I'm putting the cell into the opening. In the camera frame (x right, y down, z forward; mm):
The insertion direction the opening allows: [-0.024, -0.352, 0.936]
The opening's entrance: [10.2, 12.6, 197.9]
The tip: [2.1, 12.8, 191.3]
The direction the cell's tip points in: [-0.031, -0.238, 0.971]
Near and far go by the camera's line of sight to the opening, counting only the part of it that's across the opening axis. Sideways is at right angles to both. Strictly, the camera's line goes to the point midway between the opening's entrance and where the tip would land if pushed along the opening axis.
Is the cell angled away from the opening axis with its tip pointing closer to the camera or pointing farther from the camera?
farther

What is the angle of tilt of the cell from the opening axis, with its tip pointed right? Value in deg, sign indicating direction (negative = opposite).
-1.3

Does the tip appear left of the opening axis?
yes

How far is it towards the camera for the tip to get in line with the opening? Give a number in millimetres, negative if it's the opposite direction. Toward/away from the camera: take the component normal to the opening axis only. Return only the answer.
-3.2
